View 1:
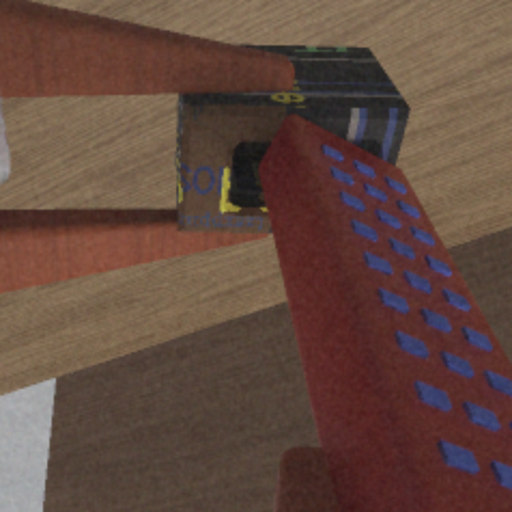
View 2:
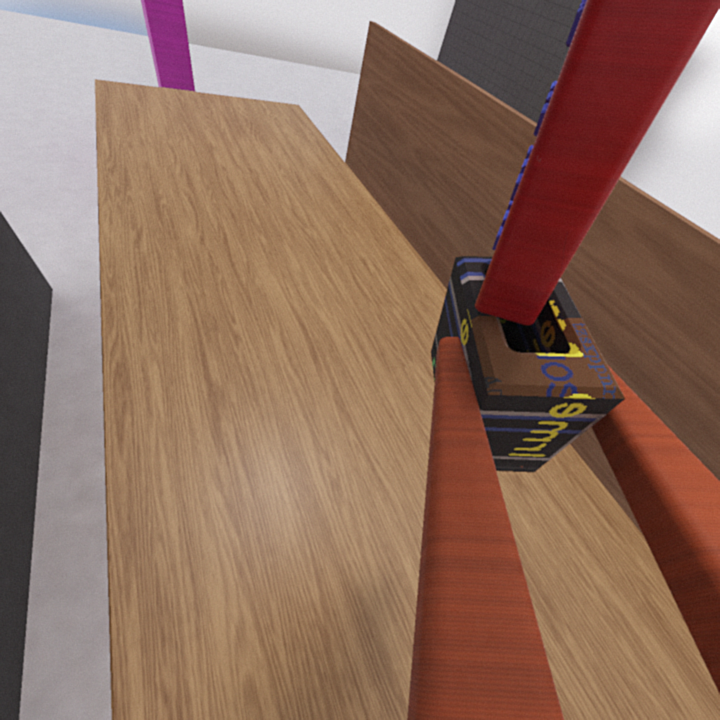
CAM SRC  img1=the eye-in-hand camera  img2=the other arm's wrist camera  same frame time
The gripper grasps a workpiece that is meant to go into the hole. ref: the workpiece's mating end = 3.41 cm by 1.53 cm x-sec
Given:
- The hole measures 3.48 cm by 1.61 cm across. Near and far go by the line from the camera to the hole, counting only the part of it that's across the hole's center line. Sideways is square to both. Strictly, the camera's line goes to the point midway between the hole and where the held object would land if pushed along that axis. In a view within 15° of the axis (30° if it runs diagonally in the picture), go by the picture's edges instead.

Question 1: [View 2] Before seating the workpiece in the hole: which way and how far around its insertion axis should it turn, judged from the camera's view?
counterclockwise 22.9°
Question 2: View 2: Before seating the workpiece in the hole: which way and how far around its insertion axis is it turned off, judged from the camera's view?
clockwise 22.9°
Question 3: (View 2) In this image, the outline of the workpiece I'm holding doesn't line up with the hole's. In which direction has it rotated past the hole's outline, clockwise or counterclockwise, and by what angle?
Clockwise, 22.9°.
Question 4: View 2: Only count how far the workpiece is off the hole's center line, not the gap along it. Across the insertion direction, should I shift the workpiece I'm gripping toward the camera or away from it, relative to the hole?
I should shift it toward the camera.
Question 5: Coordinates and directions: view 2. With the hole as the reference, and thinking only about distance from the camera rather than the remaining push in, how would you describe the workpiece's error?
Further from the camera than the target
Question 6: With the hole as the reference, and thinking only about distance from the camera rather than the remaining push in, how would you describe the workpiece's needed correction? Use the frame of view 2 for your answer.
Closer to the camera
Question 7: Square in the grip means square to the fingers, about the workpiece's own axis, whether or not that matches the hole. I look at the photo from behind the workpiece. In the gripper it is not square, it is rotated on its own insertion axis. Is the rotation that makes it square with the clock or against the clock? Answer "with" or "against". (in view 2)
against
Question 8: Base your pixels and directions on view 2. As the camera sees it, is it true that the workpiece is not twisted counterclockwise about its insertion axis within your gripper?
Yes
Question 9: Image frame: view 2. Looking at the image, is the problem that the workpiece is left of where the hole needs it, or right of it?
It's left of it.
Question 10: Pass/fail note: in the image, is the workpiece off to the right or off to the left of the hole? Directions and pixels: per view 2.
Off to the left
